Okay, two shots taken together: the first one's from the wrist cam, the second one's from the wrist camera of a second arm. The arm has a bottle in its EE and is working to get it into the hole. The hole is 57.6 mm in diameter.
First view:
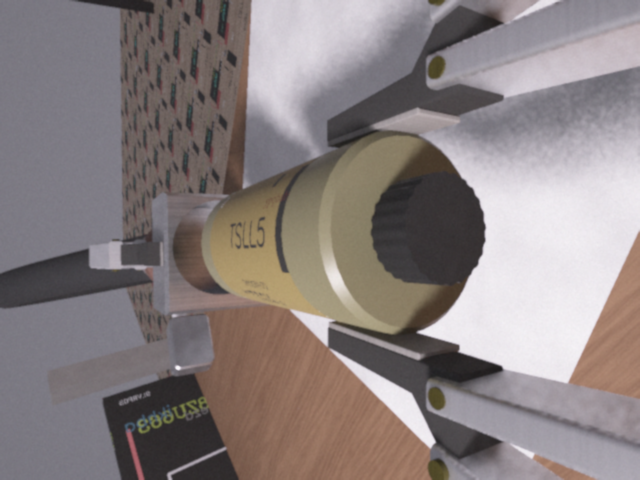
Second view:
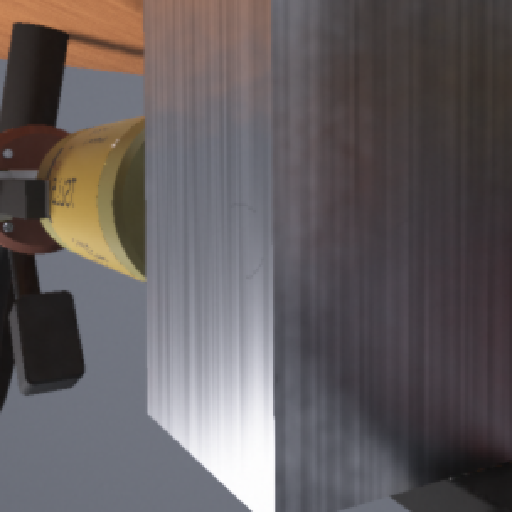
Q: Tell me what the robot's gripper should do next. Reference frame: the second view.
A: It's lined up and straight, so push it straight in.

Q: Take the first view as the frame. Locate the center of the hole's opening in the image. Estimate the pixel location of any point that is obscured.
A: [221, 247]

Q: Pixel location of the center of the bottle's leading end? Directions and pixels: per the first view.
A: [255, 243]

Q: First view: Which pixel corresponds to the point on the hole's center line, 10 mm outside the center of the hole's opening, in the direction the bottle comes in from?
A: [226, 247]

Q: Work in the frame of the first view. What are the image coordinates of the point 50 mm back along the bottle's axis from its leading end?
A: [303, 239]

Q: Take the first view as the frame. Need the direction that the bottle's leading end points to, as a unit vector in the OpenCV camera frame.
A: [-0.50, 0.04, 0.86]

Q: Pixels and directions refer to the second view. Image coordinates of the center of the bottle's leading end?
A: [211, 201]

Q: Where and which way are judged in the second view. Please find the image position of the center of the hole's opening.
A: [332, 207]

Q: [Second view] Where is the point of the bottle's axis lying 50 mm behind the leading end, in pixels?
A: [149, 196]

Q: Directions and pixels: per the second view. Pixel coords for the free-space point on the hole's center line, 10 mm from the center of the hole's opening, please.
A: [305, 205]

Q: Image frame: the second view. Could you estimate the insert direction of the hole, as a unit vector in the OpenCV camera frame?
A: [0.49, 0.02, -0.87]

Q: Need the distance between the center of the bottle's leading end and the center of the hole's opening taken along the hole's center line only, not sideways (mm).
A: 58.7 mm

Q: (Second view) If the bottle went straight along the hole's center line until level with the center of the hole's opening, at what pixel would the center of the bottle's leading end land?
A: [334, 212]

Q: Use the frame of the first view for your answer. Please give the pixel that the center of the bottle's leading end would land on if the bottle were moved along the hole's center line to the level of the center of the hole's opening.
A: [220, 246]
